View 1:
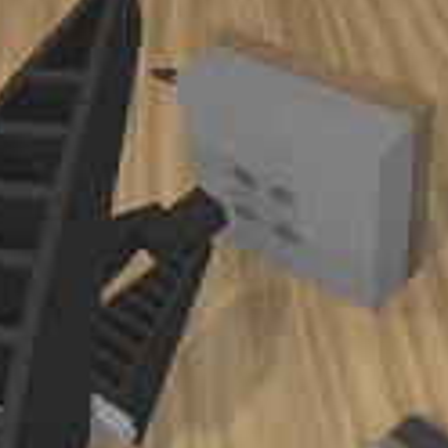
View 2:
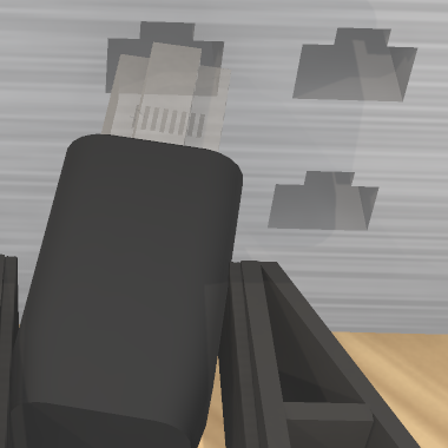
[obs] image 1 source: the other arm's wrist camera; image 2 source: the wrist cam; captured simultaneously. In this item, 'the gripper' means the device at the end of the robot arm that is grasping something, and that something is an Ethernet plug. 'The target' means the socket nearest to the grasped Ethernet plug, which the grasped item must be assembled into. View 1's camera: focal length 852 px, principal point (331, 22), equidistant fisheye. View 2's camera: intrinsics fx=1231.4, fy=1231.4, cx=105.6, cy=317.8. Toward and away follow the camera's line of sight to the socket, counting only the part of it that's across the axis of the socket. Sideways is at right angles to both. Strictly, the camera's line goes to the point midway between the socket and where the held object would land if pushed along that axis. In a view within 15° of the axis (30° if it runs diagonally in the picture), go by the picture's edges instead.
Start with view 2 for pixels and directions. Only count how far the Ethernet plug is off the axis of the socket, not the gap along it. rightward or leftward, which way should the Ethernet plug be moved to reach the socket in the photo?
leftward
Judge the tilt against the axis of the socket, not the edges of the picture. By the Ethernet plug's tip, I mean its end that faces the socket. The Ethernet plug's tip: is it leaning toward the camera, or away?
toward
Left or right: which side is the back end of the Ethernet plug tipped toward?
Left
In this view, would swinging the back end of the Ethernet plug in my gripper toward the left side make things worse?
Yes
